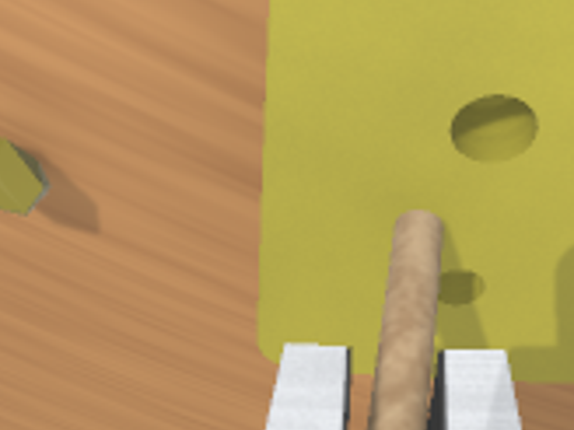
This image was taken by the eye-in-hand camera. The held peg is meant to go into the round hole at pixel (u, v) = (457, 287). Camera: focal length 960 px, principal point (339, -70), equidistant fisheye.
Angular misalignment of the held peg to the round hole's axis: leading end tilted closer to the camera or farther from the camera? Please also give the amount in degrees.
1° closer
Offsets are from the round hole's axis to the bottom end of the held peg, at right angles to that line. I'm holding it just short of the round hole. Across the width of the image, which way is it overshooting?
To the left.
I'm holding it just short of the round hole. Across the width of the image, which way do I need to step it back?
To the right.
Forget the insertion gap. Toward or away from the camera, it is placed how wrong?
Too much toward the camera
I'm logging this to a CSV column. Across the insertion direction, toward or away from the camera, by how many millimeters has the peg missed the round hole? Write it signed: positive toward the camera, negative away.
16.8
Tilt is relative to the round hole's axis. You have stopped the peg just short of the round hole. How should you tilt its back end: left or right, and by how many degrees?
Right, 5°
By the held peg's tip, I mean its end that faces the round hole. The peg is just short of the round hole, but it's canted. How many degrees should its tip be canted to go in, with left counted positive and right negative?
+5°
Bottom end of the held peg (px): (419, 225)
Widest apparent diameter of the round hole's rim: 55 px
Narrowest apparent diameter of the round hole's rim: 35 px
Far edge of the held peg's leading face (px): (420, 241)
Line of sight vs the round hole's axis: 49°
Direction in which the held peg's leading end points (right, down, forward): [0.14, -0.49, 0.86]
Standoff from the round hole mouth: 1.5 mm
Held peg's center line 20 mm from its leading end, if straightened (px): (421, 327)
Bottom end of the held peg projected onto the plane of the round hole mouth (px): (419, 218)
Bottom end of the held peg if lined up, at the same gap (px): (458, 294)
